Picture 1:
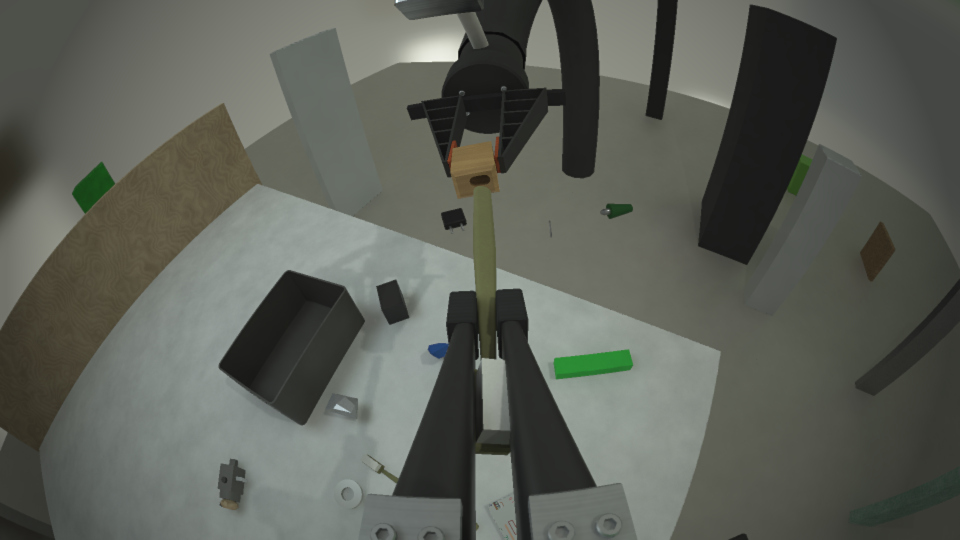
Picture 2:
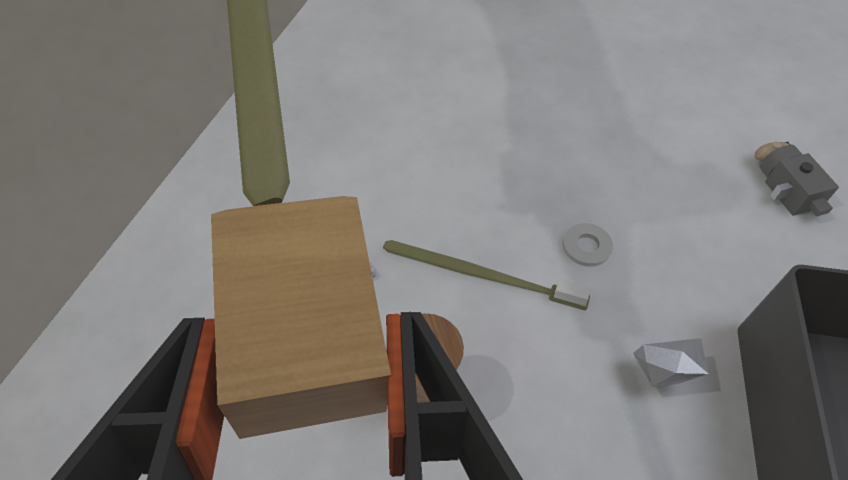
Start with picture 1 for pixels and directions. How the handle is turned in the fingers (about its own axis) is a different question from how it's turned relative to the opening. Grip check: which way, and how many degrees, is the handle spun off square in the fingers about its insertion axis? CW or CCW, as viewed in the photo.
CW 14°
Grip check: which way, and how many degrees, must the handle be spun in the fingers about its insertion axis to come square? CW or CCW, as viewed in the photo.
CCW 14°
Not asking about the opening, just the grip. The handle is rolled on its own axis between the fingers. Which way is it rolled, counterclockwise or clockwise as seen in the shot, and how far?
Clockwise, 14°
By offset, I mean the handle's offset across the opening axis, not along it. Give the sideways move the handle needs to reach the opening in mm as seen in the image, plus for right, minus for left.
-1.0 mm
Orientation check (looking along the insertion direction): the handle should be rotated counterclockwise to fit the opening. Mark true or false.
True
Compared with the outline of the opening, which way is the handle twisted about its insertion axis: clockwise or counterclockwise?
It's twisted clockwise.
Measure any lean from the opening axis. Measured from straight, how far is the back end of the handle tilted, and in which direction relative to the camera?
4°, toward the camera
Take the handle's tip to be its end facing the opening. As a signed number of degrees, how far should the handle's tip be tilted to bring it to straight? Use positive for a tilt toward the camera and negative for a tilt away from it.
+4°
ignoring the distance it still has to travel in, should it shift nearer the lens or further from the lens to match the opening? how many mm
nearer the lens, 2.0 mm
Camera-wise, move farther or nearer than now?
Nearer
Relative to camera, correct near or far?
Near
